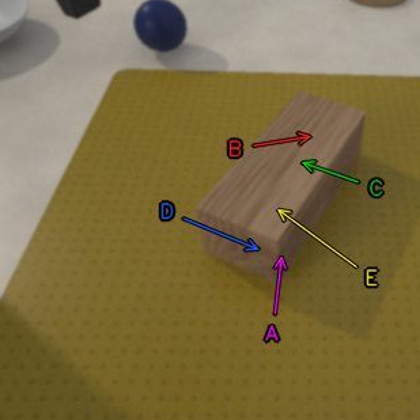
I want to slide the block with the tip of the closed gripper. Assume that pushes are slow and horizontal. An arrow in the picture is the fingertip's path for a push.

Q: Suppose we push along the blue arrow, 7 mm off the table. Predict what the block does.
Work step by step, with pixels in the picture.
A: The push goes from (183, 218) to (257, 249).
In the picture, it goes mostly right.
The center of mass is at (290, 177). Projected to the push's height, it's at (290, 192).
The push's line passes below the center of mass.
Pushing right, below the center of mass, turns it counterclockwise.
Answer: It slides, and turns counterclockwise by about 25° (seen from above).
